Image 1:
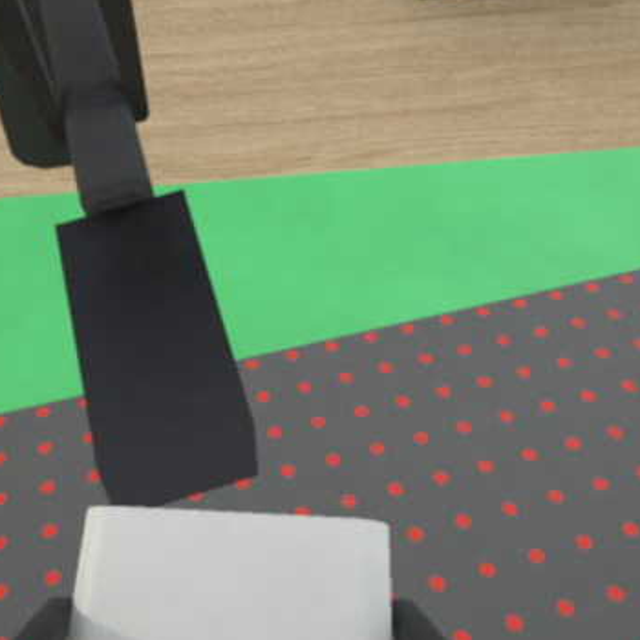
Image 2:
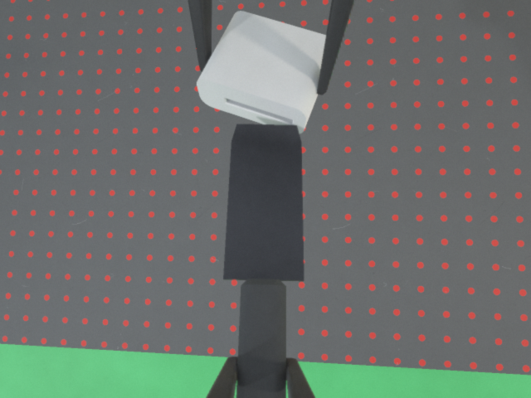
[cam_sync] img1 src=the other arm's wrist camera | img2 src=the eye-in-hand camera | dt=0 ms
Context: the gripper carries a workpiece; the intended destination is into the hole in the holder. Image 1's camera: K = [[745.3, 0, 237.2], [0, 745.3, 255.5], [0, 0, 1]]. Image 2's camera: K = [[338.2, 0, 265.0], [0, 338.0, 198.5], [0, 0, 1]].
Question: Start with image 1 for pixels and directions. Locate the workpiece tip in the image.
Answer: [188, 496]
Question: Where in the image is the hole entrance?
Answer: [216, 523]
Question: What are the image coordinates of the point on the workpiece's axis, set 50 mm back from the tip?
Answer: [129, 247]
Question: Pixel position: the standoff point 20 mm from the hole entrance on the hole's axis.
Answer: [226, 401]
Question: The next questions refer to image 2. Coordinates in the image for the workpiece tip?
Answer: [266, 124]
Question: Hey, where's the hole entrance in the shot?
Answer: [258, 111]
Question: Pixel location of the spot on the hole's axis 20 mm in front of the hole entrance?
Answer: [239, 153]
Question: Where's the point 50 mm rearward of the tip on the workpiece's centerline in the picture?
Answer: [264, 250]
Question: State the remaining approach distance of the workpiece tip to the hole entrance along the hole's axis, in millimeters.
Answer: 4.1 mm
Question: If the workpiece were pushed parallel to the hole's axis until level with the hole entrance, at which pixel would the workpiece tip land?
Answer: [270, 116]
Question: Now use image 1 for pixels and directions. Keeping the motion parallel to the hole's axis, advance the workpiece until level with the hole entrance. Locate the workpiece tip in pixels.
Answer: [185, 523]
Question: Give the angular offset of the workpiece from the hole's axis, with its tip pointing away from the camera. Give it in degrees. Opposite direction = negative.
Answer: -5
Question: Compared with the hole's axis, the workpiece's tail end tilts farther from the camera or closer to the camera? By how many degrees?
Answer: farther, 5°
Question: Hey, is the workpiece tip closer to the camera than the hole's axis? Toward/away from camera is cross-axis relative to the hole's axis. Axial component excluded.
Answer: no
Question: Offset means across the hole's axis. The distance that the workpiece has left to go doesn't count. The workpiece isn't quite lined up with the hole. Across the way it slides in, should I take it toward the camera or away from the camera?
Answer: toward
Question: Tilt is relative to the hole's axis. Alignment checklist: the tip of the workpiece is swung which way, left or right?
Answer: right
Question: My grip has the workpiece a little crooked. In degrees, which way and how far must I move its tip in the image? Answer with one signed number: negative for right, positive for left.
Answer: 19°
